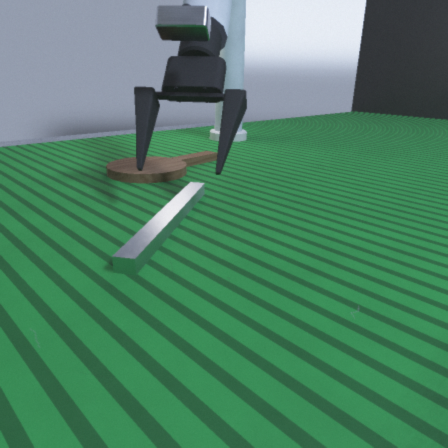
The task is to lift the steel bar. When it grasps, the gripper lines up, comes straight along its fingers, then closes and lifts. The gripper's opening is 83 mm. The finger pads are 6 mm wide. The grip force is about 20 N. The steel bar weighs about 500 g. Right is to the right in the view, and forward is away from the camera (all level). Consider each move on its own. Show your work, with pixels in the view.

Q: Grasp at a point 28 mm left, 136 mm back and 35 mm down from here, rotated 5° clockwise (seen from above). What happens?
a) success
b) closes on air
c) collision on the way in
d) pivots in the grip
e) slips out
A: Open fingertips: (79, 248) and (175, 259)
Their height above the table: 14 mm
Way in: clear.
The fingers overlap it by 4 mm from their tips.
Width at the pads: 18 mm
Once gripped, the pads press on it head-on.
Weight: about 500 g
Center of mass: (170, 217)
That's more twist than the pads can resist.
Answer: d

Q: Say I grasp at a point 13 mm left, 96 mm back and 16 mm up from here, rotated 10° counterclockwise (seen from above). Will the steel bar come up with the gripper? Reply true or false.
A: Open fingertips: (100, 178) and (198, 179)
Their height above the table: 65 mm
Way in: clear.
Between the pads: nothing. They close 68 mm to the side of it.
Answer: false

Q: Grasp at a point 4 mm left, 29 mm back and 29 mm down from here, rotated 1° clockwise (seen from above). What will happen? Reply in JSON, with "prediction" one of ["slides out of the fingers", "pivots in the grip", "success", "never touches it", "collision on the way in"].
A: Open fingertips: (133, 202) and (210, 207)
Their height above the table: 19 mm
Way in: clear.
Between the pads: nothing. They close 4 mm short of it.
Answer: {"prediction": "never touches it"}
